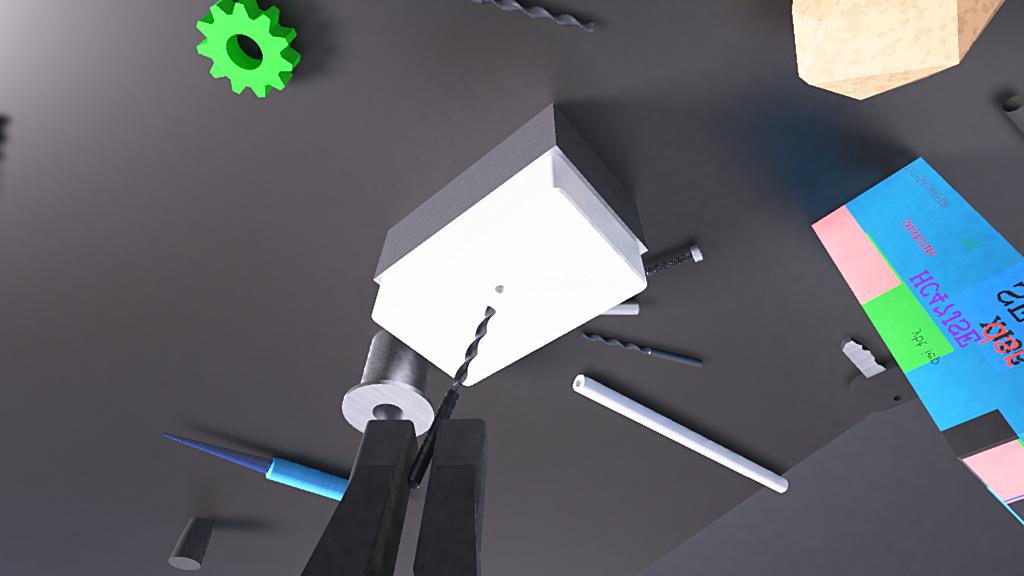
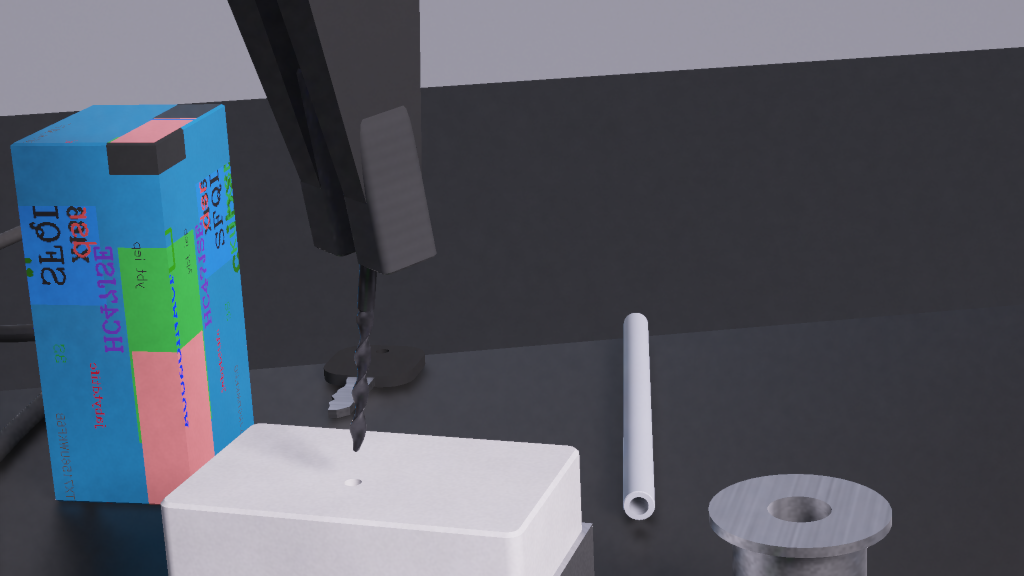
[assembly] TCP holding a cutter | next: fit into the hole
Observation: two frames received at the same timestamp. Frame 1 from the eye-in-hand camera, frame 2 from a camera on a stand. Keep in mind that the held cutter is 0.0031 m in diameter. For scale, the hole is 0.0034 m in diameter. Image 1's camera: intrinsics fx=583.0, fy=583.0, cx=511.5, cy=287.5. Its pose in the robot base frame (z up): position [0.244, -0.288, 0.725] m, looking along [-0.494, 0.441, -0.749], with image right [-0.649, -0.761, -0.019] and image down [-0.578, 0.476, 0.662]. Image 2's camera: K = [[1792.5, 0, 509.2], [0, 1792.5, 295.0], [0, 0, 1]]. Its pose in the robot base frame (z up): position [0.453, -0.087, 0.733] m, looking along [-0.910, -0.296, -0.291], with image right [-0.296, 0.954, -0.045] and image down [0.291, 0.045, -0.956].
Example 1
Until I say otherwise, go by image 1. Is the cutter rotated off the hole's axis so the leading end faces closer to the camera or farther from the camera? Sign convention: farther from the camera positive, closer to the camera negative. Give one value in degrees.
-1

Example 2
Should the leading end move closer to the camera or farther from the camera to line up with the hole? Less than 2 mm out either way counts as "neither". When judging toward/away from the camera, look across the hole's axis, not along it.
neither

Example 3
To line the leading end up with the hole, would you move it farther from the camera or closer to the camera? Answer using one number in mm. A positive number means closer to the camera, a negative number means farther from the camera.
0

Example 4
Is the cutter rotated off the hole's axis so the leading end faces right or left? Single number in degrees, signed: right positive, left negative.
15

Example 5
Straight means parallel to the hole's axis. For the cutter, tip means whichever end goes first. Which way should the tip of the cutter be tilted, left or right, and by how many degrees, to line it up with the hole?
Left, 15 degrees
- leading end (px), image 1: (491, 308)
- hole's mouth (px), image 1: (500, 289)
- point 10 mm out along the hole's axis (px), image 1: (498, 314)
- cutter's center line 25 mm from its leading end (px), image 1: (460, 377)
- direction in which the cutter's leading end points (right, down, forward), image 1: [0.28, -0.64, 0.72]
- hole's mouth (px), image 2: (352, 482)
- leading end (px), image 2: (356, 447)
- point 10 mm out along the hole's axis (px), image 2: (349, 432)
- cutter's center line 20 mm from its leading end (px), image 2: (362, 355)
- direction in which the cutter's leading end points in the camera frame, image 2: [-0.10, 0.87, 0.49]
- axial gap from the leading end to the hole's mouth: 8 mm
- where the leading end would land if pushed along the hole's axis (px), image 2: (359, 485)
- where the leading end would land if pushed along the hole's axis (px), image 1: (493, 290)

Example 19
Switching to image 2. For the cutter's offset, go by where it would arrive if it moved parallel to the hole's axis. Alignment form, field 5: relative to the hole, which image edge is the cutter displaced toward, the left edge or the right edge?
Right edge
